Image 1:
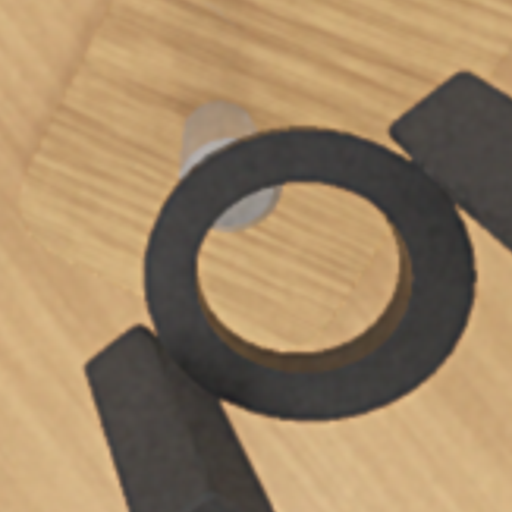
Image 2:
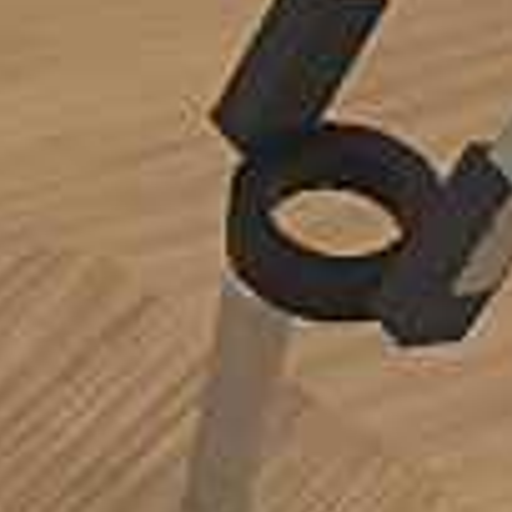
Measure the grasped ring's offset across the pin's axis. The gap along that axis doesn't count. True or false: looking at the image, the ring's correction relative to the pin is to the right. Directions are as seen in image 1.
False
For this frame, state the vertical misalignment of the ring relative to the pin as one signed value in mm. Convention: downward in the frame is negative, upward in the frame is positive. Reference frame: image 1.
-8 mm
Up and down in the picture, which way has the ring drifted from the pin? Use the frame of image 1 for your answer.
Down
